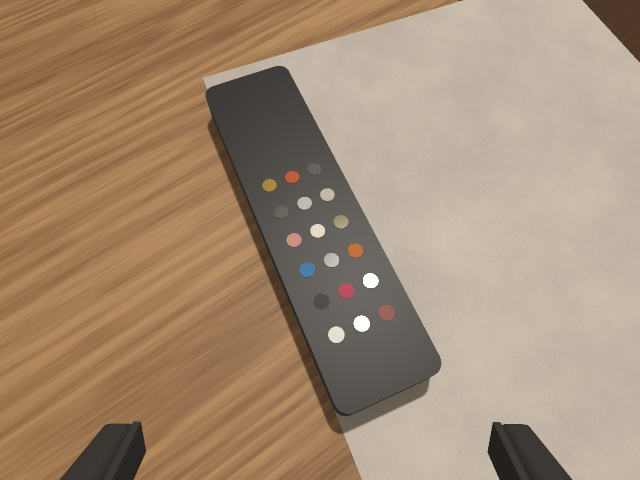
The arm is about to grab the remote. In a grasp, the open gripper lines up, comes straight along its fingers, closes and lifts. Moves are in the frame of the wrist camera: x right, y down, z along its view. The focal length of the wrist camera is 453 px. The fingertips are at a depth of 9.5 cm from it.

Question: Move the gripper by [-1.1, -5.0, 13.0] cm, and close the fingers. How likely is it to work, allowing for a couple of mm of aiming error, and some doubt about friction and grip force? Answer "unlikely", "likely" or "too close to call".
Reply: unlikely

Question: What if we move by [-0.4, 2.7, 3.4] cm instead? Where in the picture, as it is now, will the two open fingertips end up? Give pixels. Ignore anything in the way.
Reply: [176, 477] and [430, 478]

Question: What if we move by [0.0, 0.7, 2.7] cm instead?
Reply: [183, 417] and [451, 417]
